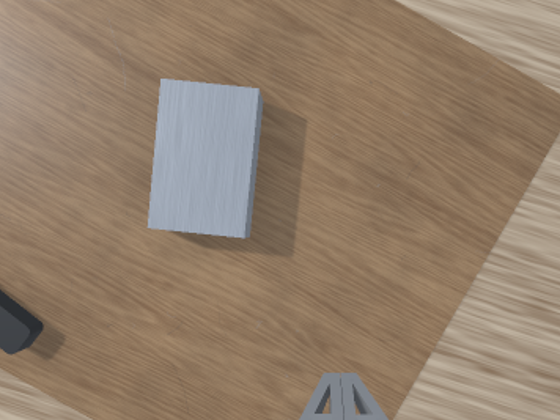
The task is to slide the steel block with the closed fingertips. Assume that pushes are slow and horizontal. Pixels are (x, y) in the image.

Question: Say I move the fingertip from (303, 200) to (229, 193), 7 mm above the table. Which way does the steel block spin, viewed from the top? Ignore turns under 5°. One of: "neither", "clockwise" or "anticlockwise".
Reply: clockwise

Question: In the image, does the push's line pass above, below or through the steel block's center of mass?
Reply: Below it

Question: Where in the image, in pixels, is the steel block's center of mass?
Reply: (207, 162)

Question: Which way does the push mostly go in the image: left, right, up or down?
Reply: left
